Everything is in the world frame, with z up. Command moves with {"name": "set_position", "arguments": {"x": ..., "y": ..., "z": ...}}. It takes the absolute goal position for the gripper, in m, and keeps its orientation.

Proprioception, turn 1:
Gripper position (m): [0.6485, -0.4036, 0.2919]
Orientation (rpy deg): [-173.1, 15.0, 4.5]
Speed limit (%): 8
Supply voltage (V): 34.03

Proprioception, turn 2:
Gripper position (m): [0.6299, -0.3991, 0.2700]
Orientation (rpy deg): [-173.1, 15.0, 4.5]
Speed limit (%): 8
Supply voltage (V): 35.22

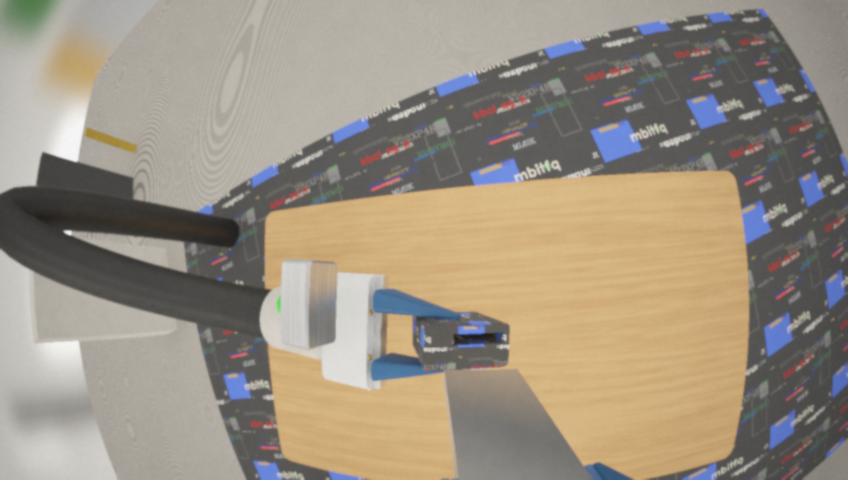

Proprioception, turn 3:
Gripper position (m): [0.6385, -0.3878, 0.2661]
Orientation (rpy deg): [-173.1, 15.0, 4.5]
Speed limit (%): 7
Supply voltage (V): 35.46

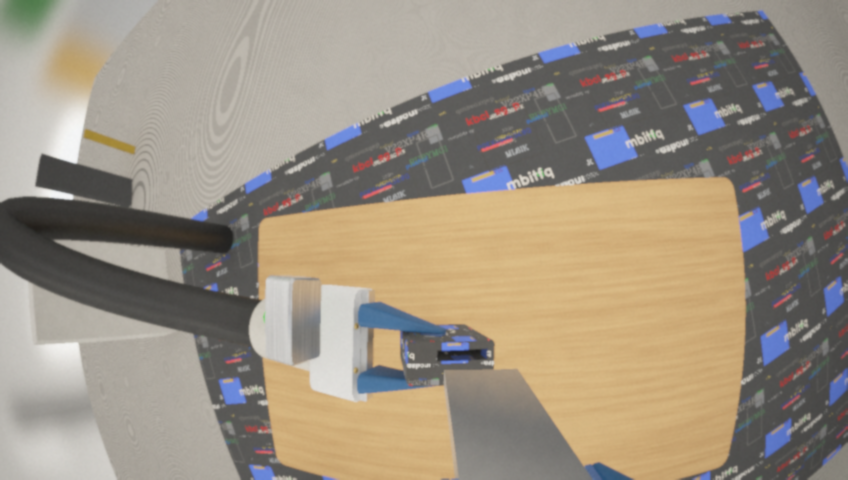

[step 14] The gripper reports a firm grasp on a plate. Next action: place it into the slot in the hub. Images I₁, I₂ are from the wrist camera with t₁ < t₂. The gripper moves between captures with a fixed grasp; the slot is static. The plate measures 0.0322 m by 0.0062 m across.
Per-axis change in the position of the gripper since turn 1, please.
[-0.0100, 0.0158, -0.0258]
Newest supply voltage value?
35.46 V
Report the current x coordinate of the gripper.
0.6385 m
